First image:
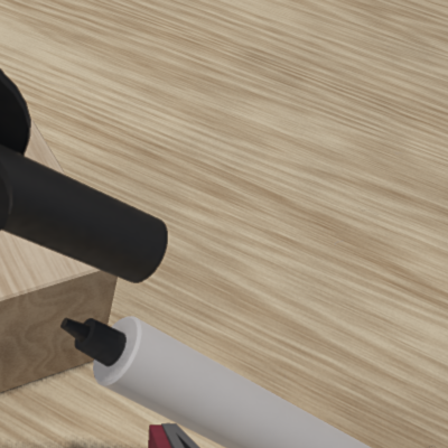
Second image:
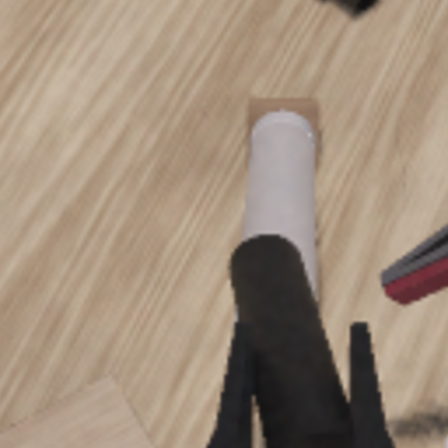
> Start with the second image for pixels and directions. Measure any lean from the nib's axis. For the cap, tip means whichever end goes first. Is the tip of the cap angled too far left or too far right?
Too far left
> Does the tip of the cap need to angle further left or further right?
Further right
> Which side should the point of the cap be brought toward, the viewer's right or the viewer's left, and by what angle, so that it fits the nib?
The viewer's right, 9.5°
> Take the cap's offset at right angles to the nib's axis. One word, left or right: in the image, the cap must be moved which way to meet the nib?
right
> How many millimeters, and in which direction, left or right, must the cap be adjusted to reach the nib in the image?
2.2 mm, right
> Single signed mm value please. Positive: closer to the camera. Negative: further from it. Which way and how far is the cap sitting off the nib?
26.3
